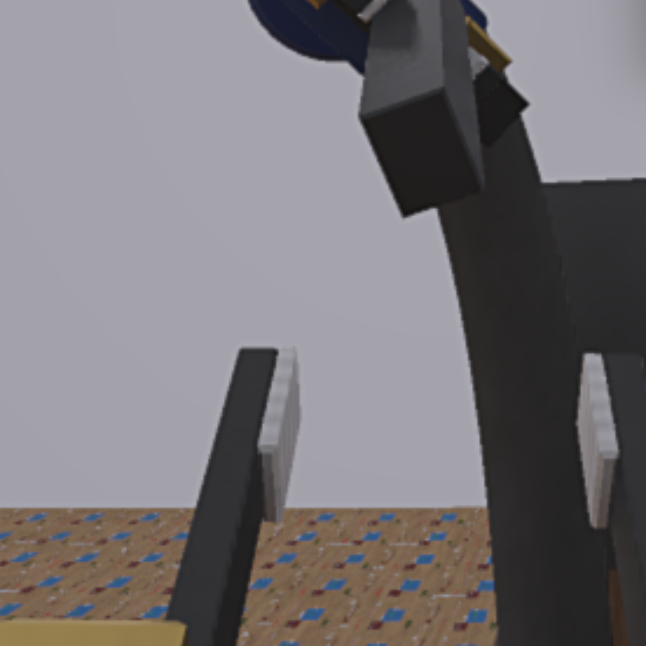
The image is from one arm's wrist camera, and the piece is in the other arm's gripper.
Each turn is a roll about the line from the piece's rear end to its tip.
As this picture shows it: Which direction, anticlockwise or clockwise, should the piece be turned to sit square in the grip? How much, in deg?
Anticlockwise, 23°
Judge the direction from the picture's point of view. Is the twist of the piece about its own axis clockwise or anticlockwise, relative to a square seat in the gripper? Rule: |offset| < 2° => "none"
Clockwise
